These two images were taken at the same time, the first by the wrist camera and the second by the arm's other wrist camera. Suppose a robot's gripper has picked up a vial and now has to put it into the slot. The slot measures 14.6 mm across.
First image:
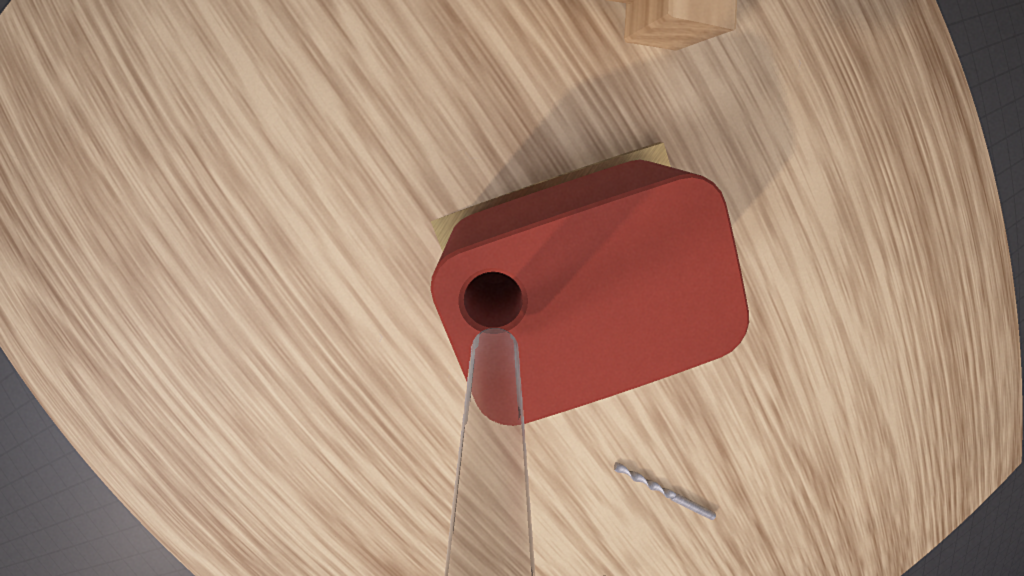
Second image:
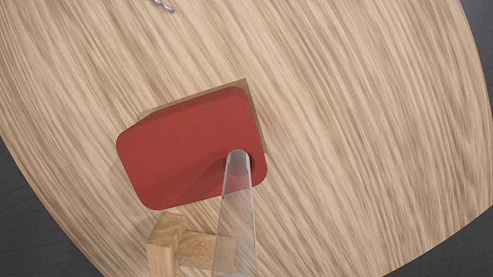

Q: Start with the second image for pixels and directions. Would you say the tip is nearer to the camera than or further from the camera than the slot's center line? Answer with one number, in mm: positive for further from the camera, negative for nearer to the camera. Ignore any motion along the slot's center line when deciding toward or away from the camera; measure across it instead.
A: -7.6
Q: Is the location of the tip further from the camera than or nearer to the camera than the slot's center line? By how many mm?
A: 7.6 mm nearer
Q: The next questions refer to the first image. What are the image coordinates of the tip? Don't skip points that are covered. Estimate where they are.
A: (495, 348)
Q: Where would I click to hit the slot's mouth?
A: (493, 301)
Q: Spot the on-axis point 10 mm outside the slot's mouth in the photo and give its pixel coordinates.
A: (492, 315)
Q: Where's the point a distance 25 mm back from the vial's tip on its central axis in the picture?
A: (493, 400)
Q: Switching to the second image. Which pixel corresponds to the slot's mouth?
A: (238, 165)
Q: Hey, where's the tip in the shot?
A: (238, 159)
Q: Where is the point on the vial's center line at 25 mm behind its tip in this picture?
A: (237, 183)
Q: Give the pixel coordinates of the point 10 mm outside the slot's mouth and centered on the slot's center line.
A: (238, 173)
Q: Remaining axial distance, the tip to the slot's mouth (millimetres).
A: 11.1 mm
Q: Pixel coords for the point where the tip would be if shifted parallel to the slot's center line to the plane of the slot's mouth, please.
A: (238, 151)
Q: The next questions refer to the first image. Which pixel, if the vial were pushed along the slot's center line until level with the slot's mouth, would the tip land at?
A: (495, 330)
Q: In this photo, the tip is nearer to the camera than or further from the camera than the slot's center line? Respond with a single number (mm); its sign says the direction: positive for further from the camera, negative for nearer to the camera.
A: +7.6
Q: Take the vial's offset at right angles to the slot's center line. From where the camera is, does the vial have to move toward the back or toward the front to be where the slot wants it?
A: front
